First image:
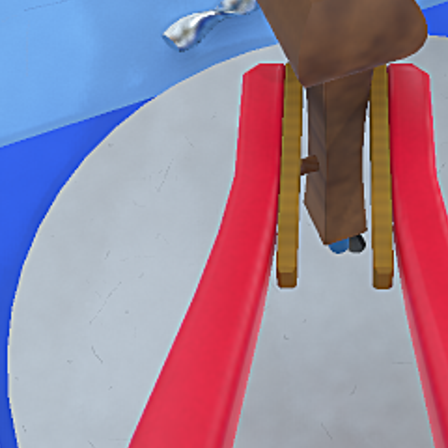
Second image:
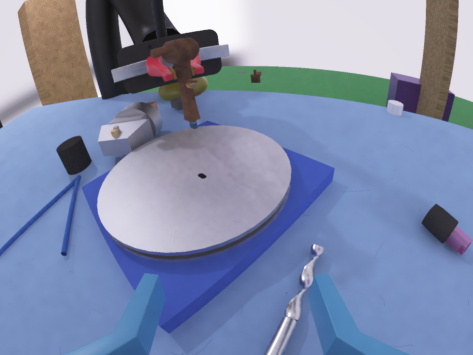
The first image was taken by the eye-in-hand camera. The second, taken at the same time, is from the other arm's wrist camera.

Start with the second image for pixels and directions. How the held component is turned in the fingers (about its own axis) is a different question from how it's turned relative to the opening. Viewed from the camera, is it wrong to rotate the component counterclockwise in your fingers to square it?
Yes
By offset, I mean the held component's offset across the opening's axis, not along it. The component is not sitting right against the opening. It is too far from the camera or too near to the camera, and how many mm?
Too far from the camera, by 17.4 mm.
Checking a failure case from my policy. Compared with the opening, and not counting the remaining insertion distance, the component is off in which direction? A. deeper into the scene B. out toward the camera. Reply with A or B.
A
